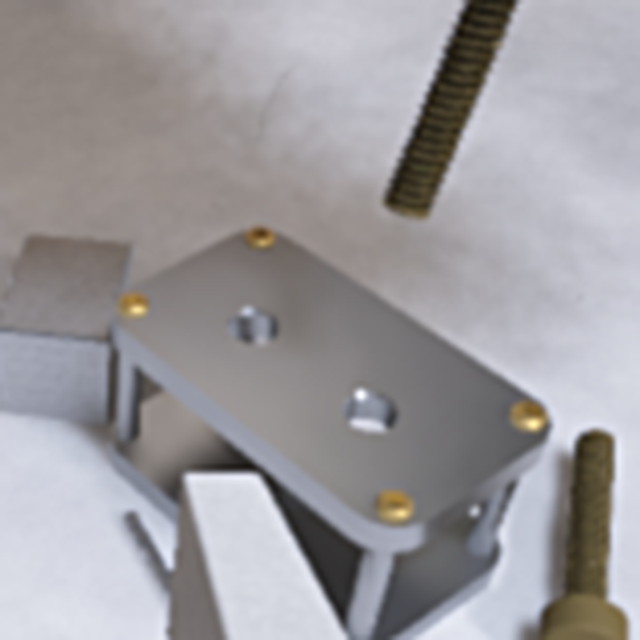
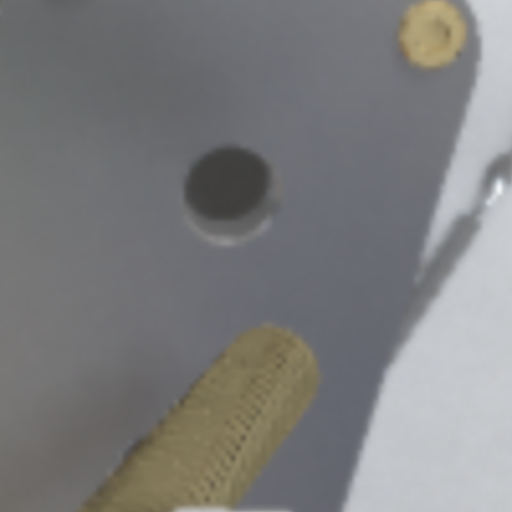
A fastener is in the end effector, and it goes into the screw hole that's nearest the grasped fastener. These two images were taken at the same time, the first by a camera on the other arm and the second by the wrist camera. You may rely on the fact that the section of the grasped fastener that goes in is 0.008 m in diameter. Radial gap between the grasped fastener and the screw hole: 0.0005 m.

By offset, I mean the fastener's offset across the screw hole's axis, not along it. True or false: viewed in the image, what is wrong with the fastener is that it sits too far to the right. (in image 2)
False
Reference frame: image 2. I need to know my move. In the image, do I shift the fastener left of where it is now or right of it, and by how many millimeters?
Right of it, 1.1 mm
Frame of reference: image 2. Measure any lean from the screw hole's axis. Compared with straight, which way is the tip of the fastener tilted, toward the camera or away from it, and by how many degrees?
Away from the camera, 9°
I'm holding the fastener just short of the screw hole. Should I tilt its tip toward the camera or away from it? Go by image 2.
Toward the camera.
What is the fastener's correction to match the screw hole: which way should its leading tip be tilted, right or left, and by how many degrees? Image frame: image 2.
Left, 19 degrees
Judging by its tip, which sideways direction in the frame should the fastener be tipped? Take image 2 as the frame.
Left
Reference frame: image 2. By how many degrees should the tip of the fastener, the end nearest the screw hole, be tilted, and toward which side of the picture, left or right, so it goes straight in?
19° to the left
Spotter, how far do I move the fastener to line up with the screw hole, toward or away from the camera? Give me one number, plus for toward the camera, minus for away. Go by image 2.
+2.3 mm
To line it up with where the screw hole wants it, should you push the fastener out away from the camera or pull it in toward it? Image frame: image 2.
Pull in
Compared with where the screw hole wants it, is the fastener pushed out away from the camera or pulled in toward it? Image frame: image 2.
Pushed out
